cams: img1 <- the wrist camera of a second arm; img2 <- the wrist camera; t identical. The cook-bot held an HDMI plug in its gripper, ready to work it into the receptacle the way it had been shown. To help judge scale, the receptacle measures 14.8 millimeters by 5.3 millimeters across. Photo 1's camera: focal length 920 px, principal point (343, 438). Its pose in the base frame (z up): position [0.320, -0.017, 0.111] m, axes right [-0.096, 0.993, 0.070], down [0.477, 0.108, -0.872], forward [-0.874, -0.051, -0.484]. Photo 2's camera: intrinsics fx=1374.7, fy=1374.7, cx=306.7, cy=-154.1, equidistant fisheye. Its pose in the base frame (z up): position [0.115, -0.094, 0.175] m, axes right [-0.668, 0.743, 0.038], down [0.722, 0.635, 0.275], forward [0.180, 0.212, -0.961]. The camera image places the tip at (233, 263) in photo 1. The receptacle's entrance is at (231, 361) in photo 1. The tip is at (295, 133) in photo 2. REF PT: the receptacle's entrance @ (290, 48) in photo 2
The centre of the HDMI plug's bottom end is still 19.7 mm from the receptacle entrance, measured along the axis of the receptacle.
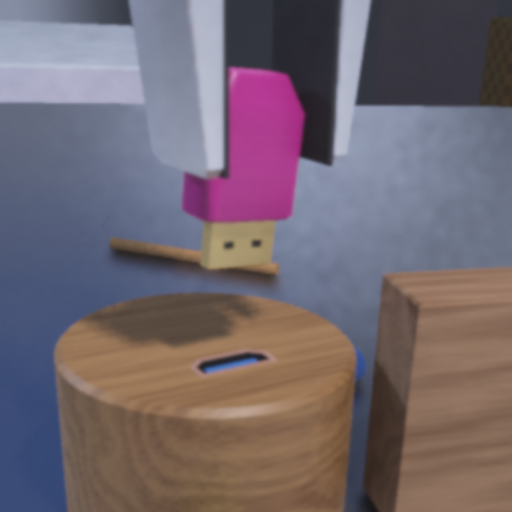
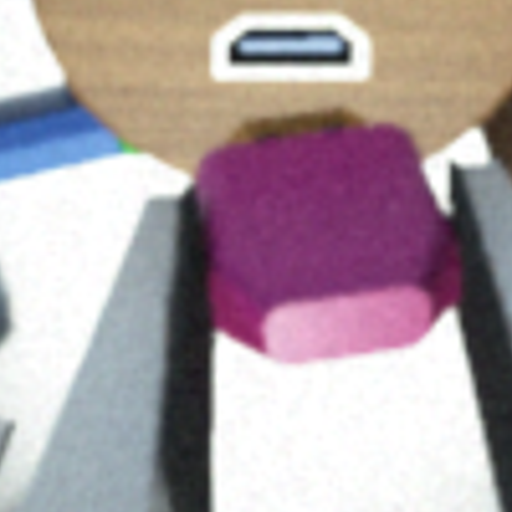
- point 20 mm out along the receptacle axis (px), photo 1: (232, 261)
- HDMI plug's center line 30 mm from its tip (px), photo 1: (249, 91)
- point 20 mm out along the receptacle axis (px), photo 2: (296, 132)
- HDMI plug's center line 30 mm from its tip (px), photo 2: (342, 306)
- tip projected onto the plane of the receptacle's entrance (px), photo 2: (290, 50)
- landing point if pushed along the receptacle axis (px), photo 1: (232, 362)

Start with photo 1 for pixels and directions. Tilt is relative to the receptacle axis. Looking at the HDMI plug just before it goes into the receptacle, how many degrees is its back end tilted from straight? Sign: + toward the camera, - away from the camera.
-3°

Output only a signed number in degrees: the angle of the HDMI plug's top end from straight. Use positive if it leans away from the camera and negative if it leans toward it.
3

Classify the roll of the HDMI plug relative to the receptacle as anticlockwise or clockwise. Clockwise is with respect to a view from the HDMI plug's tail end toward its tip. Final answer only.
anticlockwise

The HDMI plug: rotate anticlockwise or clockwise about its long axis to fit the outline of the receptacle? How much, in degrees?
clockwise, 6°

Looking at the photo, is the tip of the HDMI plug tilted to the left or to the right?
To the left.

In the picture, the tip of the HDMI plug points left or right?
left
